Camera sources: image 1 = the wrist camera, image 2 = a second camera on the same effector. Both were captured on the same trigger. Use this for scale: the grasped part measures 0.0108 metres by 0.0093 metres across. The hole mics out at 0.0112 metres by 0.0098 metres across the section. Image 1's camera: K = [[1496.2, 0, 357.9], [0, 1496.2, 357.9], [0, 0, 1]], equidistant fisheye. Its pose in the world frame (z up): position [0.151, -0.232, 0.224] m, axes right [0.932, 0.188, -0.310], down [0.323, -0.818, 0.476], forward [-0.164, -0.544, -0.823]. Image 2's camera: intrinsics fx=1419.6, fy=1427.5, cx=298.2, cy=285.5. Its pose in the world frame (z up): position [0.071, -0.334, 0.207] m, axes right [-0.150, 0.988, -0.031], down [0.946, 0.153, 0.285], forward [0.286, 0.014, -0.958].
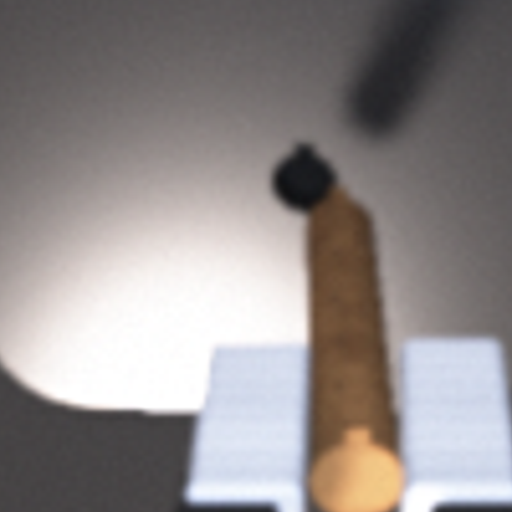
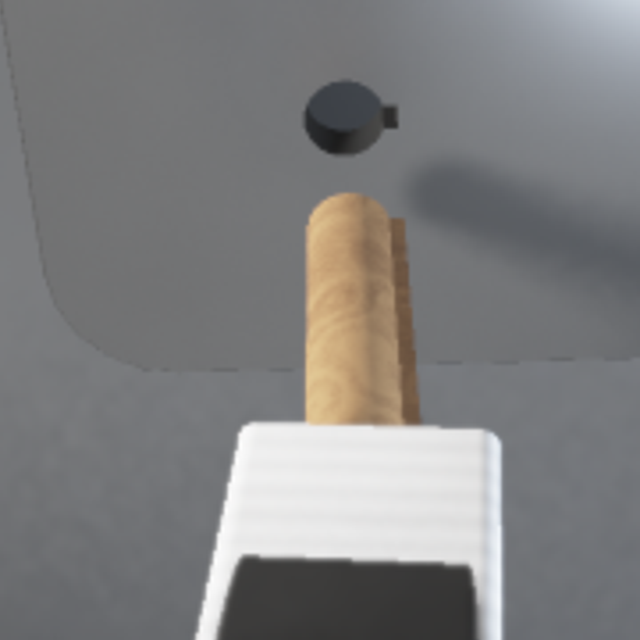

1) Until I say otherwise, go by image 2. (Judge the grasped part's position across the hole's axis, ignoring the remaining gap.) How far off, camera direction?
6 mm too far from the camera.

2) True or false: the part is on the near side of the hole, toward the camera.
False

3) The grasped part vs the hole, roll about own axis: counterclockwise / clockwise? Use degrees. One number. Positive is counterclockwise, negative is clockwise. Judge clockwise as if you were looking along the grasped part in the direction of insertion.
0.0

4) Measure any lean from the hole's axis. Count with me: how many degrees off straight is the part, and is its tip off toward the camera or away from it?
6.1 degrees, toward the camera.

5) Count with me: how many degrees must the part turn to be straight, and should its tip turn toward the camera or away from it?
6.1 degrees, away from the camera.

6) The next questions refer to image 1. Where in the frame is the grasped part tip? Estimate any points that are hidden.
x=339, y=229

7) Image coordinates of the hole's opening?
x=304, y=183

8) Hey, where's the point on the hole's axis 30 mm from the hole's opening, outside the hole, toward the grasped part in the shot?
x=281, y=277

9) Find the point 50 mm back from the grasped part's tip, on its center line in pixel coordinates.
x=353, y=432

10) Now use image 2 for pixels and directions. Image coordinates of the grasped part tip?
x=349, y=228

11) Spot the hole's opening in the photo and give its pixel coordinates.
x=344, y=119

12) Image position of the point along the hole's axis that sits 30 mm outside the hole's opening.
x=347, y=241

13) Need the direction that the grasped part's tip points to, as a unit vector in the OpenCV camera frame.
[0.01, -0.60, 0.80]

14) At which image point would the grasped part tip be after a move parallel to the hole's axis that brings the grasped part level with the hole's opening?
x=348, y=166

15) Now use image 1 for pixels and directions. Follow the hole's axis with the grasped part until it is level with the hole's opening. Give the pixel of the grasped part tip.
x=348, y=182
